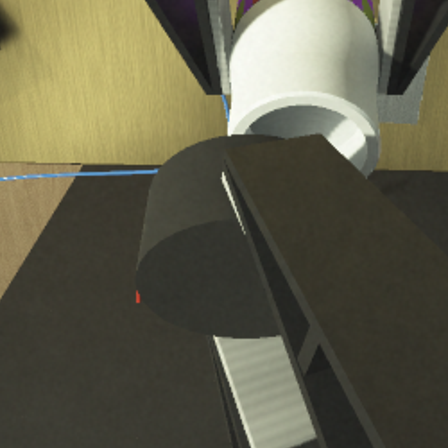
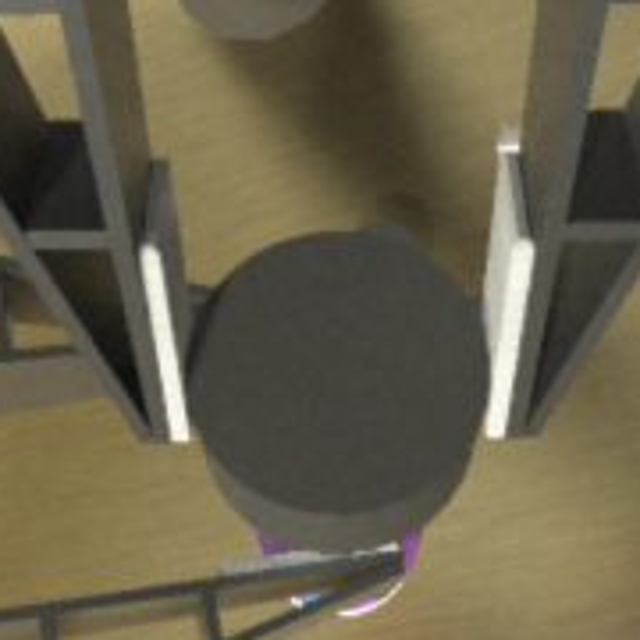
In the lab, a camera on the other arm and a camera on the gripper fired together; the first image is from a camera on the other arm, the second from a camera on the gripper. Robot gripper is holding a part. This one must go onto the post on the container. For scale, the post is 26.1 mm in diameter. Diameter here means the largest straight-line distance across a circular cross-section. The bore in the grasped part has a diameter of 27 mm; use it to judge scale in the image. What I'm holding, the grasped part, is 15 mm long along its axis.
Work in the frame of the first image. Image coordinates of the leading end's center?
[249, 203]

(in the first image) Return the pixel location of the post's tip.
[303, 153]

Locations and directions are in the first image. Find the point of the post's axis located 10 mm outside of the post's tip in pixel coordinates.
[303, 198]

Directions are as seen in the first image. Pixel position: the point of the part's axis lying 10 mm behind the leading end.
[248, 258]

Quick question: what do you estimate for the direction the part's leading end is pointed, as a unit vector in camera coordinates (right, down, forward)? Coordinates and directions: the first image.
[-0.06, -0.72, 0.69]

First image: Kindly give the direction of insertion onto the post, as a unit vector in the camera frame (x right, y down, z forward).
[0.01, -0.72, 0.70]

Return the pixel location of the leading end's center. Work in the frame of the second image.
[338, 423]

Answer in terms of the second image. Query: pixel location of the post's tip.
[335, 389]

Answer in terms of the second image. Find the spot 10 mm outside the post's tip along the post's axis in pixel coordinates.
[335, 359]

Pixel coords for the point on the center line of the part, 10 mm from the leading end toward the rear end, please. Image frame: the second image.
[337, 387]

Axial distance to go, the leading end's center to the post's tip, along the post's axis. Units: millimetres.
12.1 mm

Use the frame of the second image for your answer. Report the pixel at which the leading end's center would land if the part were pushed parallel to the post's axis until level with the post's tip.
[338, 455]

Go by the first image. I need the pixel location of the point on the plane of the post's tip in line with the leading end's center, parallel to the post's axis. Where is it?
[254, 147]

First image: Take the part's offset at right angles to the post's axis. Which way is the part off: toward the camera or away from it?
Toward the camera, 0.8 mm.

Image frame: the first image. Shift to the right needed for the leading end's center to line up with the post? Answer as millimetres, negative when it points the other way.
8.2

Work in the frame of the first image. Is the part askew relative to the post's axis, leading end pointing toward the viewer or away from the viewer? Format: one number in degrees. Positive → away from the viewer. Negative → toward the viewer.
0

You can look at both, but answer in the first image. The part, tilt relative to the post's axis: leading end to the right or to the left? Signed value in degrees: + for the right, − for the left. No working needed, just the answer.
-4

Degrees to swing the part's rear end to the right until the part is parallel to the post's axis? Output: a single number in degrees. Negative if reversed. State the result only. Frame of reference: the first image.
-4

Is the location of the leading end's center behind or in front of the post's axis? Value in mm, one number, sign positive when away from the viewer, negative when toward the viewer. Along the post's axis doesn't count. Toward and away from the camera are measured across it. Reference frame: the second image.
-8.3

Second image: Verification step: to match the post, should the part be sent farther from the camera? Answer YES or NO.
YES
